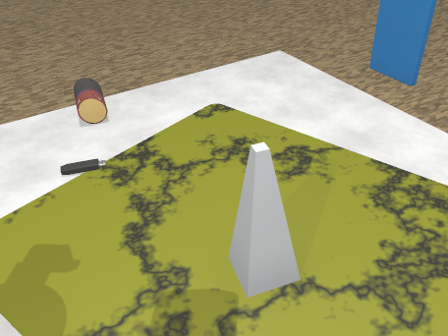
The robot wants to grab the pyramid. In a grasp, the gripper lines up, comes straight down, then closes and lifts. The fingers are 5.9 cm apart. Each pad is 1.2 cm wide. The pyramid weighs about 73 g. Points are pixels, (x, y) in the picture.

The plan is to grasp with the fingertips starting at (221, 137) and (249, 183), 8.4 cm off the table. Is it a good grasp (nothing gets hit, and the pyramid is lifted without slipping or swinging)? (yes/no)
no
